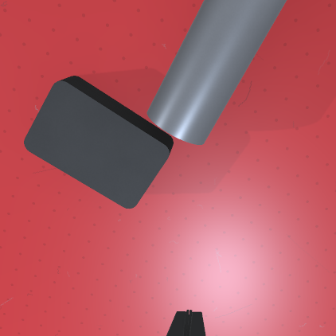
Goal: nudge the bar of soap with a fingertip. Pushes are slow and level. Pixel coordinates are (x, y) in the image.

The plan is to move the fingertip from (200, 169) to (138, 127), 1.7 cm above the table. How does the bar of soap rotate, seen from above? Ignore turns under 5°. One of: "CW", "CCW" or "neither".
CCW
